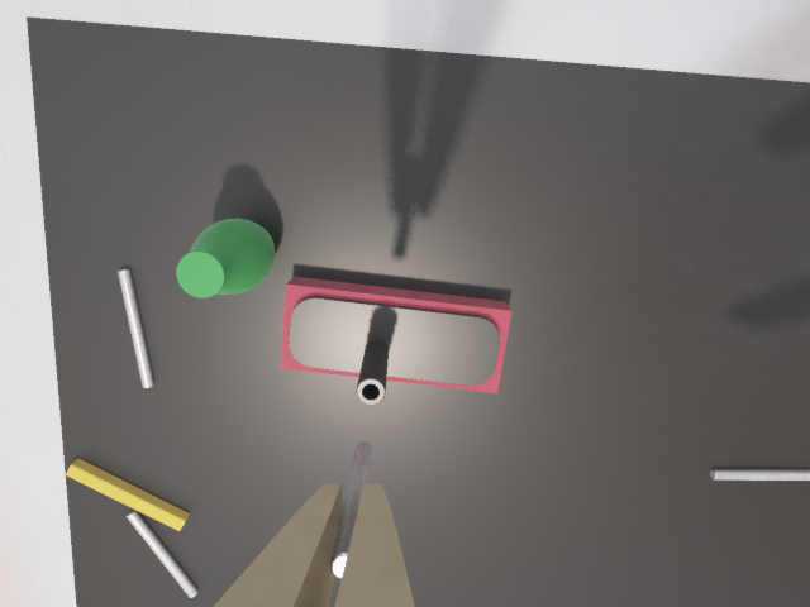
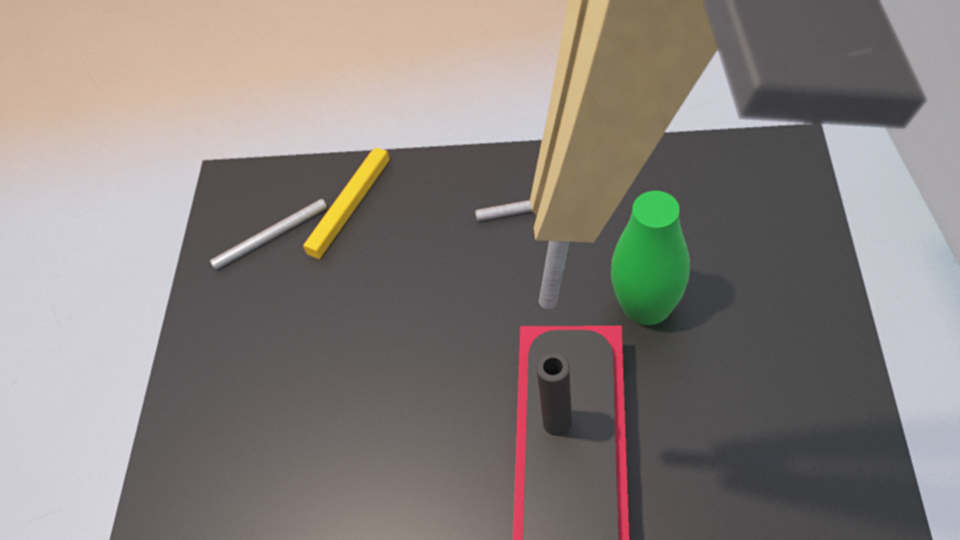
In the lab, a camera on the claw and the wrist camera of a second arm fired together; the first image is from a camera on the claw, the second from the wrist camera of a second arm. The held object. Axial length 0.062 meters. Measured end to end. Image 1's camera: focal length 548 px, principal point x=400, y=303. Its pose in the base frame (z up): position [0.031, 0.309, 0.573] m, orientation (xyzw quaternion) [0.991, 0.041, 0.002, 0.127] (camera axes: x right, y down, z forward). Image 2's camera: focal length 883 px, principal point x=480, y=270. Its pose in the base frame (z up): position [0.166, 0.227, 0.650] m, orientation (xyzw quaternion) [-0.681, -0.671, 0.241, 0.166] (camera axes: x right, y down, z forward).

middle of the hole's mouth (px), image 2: x=552, y=366
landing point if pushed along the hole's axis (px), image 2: x=553, y=367
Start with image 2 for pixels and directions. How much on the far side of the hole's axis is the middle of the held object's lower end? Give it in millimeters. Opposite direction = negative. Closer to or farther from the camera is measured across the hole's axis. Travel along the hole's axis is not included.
-0.6
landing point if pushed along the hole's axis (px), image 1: x=372, y=392
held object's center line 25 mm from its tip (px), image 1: x=358, y=484
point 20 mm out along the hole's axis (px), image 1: x=367, y=415
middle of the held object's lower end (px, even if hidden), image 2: x=547, y=302
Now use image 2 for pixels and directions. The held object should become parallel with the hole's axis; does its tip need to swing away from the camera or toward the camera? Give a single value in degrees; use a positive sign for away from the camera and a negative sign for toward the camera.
0
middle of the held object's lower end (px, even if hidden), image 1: x=364, y=449
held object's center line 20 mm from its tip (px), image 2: x=554, y=265
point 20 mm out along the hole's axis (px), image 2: x=550, y=338
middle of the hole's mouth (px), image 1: x=370, y=392
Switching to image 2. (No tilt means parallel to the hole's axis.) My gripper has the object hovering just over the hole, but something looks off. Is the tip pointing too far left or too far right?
Too far left.
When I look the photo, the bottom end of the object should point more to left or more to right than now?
right
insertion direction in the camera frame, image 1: [0.01, -0.25, 0.97]
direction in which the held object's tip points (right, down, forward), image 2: [-0.03, 0.55, 0.83]
